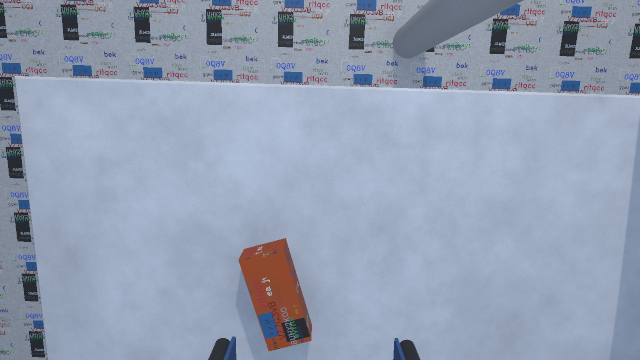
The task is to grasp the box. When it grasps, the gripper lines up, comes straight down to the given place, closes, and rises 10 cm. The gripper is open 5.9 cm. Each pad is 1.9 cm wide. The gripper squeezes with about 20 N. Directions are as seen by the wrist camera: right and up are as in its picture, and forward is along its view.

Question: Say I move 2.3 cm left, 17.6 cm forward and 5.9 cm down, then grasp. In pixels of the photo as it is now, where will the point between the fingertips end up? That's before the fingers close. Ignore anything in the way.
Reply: (290, 330)

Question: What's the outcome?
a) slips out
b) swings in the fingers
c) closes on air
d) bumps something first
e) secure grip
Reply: e
